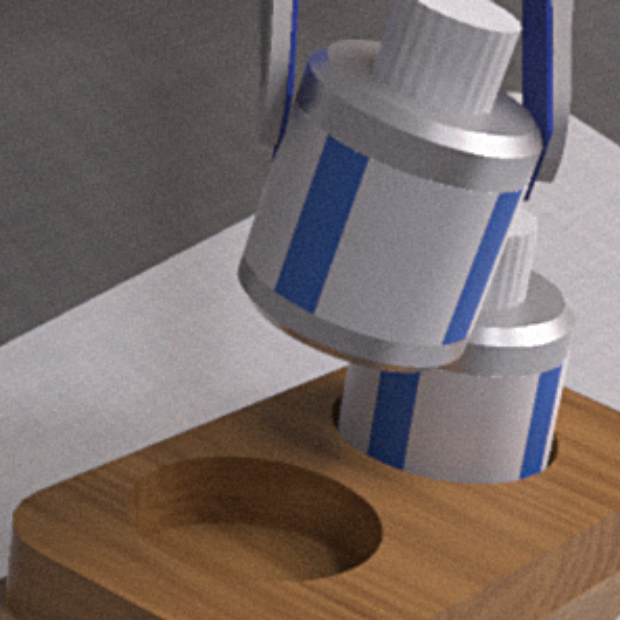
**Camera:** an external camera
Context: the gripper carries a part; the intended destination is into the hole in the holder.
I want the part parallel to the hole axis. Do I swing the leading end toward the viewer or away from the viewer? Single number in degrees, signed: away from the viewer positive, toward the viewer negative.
1
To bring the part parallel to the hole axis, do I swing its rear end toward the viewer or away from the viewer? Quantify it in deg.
toward, 1°
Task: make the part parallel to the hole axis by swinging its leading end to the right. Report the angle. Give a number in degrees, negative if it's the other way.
10
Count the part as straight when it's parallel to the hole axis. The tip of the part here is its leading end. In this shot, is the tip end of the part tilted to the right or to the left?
It's tilted to the left.
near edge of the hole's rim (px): (245, 579)
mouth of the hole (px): (256, 516)
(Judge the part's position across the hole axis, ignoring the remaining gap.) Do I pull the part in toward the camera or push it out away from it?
Pull it in toward the camera, 7.1 mm.
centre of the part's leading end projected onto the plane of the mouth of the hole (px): (319, 502)
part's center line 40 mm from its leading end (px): (442, 59)
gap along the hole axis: 29.5 mm
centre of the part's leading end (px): (348, 319)
